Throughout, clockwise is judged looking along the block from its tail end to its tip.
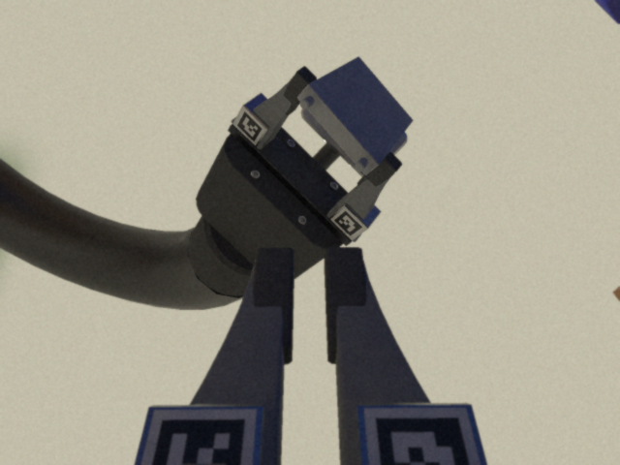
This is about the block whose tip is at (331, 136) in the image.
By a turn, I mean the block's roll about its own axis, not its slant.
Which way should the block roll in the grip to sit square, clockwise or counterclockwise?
Clockwise
